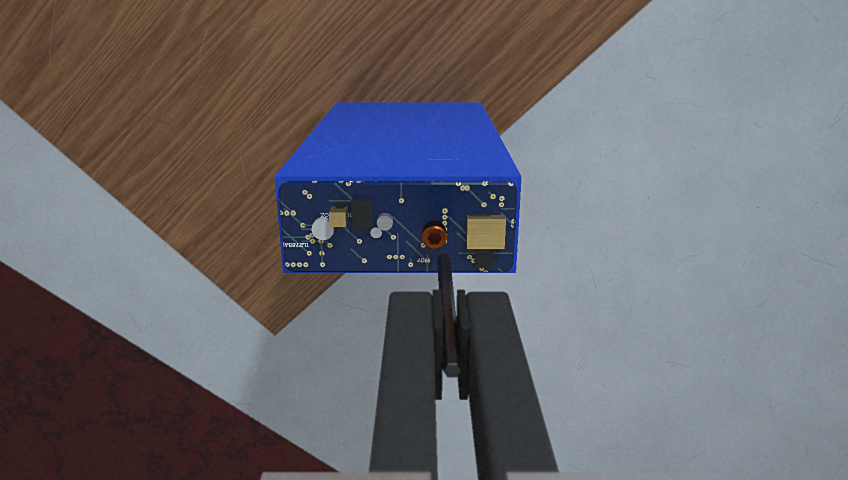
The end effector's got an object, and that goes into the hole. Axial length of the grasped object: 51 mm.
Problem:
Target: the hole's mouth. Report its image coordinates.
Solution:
(434, 238)

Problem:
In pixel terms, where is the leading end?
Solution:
(443, 258)

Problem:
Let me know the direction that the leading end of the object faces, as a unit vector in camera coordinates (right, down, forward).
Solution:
[0.00, -0.36, 0.93]

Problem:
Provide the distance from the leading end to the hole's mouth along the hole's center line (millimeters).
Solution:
7.9 mm

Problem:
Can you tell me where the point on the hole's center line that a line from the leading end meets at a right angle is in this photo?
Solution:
(435, 249)

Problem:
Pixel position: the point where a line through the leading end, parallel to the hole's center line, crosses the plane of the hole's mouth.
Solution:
(442, 246)

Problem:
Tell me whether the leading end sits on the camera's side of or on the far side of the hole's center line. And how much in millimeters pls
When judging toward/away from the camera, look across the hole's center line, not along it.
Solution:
Far side, 2.5 mm

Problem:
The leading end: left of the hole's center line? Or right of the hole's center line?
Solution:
Right

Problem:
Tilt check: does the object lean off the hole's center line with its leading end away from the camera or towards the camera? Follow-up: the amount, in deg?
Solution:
0 degrees

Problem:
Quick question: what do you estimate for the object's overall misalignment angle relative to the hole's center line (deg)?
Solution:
0 degrees
